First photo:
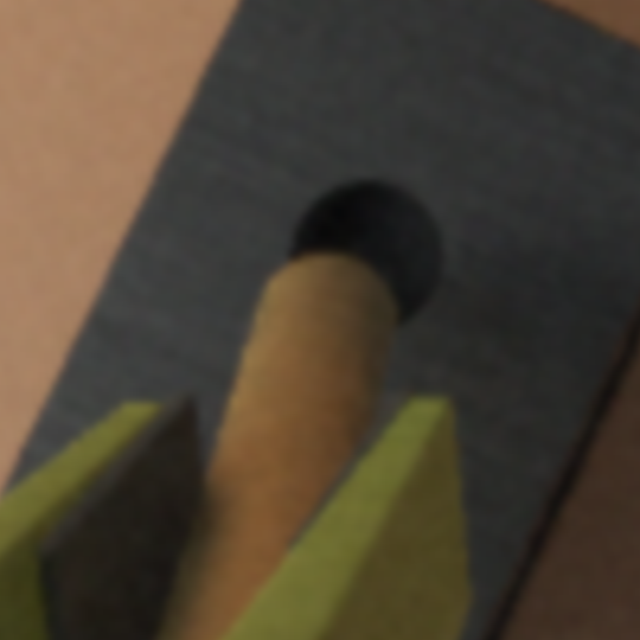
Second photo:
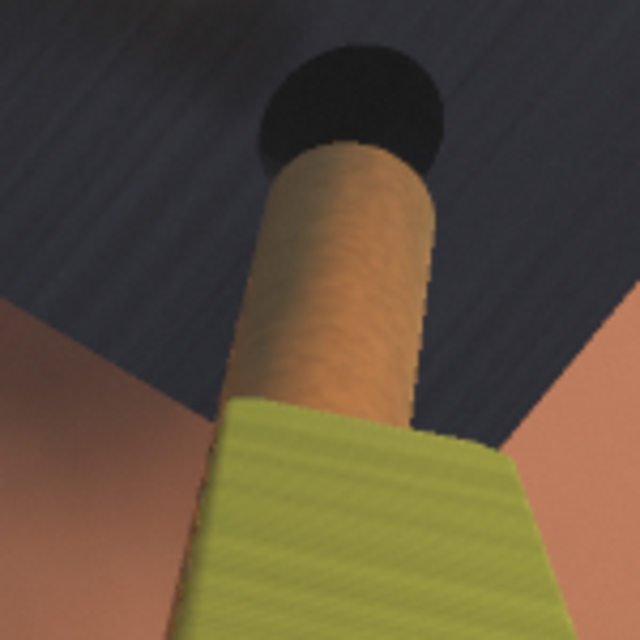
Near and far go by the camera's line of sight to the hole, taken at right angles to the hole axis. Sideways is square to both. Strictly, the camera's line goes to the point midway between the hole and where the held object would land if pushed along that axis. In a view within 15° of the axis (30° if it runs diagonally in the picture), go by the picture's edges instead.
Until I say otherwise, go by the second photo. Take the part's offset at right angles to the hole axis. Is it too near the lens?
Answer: Yes
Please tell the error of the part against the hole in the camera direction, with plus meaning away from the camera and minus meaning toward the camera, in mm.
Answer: -2 mm
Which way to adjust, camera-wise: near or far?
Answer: Far.
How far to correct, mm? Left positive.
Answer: -2 mm
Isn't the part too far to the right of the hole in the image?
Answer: No
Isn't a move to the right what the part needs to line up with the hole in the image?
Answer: Yes
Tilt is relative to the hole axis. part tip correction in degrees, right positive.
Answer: -19
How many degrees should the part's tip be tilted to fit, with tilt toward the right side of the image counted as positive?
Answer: -19°
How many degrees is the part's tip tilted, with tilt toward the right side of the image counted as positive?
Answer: 19°
